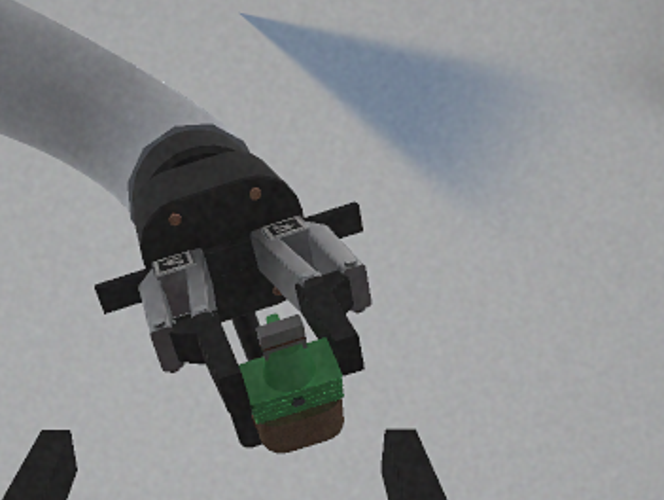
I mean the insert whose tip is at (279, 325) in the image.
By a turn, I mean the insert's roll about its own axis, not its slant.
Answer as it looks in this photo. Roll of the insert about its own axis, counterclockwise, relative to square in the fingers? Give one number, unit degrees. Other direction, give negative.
-2
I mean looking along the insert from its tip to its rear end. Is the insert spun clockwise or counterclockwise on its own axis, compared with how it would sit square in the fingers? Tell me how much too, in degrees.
2° clockwise
